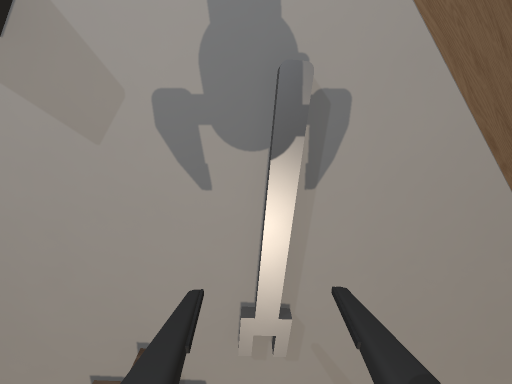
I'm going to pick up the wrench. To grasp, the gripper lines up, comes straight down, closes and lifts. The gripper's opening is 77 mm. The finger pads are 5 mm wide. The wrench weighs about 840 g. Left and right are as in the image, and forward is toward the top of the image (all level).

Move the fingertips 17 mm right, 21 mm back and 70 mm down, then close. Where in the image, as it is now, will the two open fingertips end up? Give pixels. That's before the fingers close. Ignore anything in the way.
[238, 253] and [321, 251]

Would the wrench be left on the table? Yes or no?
No
